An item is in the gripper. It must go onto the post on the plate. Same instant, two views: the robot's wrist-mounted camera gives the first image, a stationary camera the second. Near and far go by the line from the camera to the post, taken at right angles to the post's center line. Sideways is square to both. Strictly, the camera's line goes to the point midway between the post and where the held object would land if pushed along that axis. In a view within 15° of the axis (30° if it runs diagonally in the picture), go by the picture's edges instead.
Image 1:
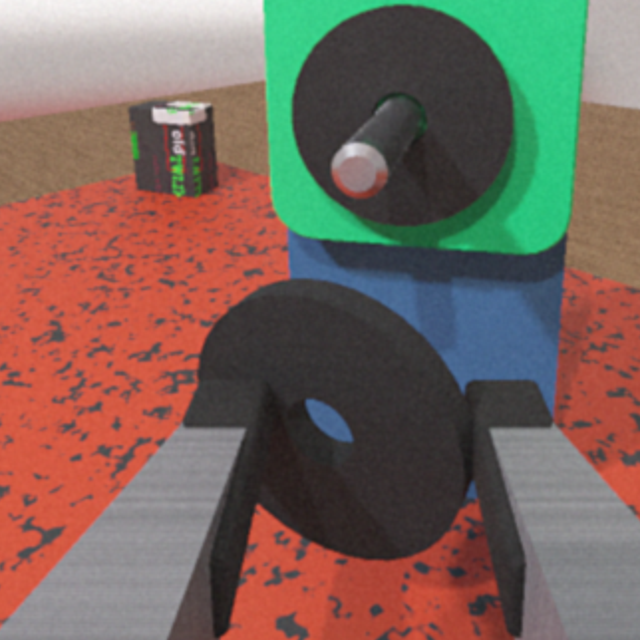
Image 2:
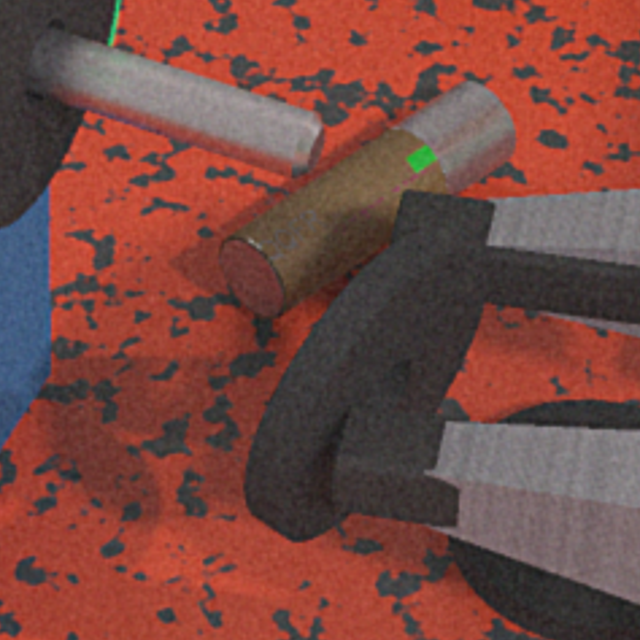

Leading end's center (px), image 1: [337, 409]
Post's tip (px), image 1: [357, 173]
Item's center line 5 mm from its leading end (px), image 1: [319, 431]
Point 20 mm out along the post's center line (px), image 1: [317, 224]
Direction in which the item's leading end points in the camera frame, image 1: [0.45, -0.31, 0.84]
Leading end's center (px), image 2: [350, 374]
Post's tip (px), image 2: [316, 150]
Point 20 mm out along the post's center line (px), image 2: [482, 204]
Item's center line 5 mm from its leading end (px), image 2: [383, 396]
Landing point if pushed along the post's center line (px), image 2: [295, 355]
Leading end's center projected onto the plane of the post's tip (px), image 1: [348, 381]
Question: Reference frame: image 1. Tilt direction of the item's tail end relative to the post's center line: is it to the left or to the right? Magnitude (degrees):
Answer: Left, 11 deg
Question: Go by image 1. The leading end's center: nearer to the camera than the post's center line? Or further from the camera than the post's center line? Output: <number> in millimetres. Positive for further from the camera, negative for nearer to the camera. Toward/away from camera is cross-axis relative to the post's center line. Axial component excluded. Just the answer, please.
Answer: +30
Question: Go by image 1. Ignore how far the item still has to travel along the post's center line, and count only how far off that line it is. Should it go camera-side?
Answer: Yes.
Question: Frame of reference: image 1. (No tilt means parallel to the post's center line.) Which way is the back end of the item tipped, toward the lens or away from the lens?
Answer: Away from the lens
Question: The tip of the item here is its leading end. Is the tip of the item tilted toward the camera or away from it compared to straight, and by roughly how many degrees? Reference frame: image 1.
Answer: Toward the camera, 10°
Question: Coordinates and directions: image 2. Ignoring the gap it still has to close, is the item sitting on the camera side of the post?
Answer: No
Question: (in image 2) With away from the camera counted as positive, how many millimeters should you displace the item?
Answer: -23 mm
